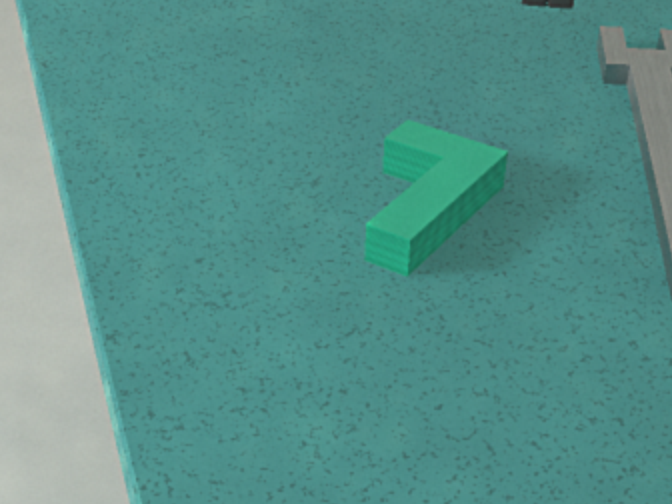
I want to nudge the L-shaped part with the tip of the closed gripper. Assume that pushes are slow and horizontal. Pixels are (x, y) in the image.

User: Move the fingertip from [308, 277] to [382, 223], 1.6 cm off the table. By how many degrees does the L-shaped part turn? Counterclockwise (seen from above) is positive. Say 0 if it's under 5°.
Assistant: 0
